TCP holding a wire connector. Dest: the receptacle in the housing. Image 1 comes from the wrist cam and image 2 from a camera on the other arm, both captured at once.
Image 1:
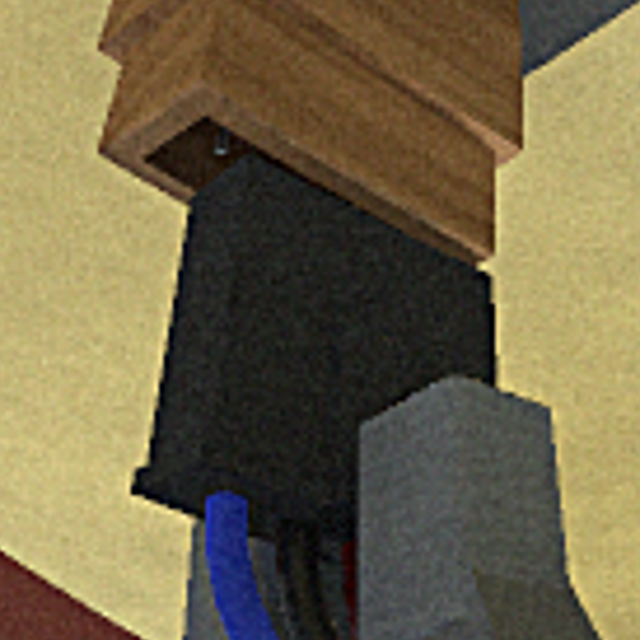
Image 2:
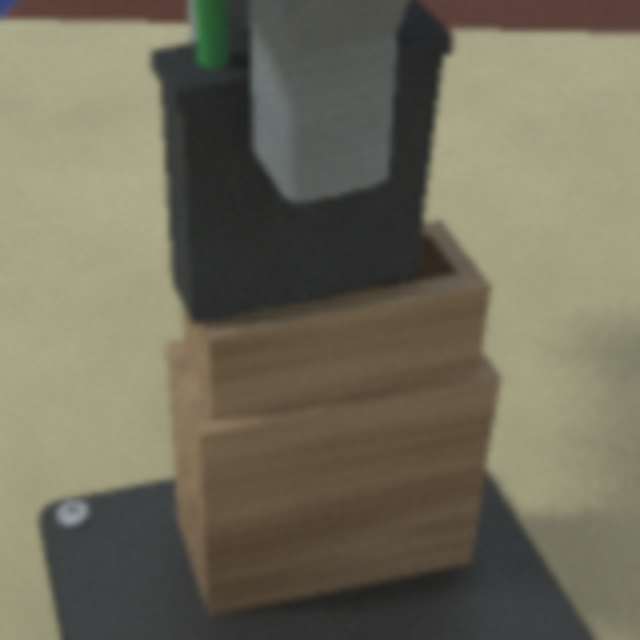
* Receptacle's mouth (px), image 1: (299, 213)
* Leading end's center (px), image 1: (346, 237)
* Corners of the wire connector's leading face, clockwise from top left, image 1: (191, 195), (248, 149), (492, 272), (430, 310)
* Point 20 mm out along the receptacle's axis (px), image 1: (273, 414)
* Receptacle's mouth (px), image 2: (331, 273)
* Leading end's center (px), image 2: (293, 280)
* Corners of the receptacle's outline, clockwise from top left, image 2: (206, 273), (429, 233), (459, 274), (226, 316)
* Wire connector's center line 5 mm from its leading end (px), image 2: (294, 244)
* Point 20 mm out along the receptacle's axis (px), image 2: (338, 114)
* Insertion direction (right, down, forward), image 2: [0.08, 0.73, 0.68]
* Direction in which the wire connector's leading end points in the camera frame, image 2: [0.08, 0.70, 0.71]
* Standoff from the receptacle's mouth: 0.000 m
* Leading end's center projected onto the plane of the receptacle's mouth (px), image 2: (293, 283)
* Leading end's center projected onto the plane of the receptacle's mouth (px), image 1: (346, 233)
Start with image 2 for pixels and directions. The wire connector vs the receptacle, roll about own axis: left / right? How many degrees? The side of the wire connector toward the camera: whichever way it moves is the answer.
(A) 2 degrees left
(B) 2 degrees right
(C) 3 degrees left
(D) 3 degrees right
D
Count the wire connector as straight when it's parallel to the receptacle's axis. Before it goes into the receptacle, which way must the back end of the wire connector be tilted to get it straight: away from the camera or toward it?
The back end must be tilted 3° away from the camera.
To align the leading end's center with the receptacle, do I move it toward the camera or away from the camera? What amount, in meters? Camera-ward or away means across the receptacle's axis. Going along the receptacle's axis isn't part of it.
Away, 0.002 m
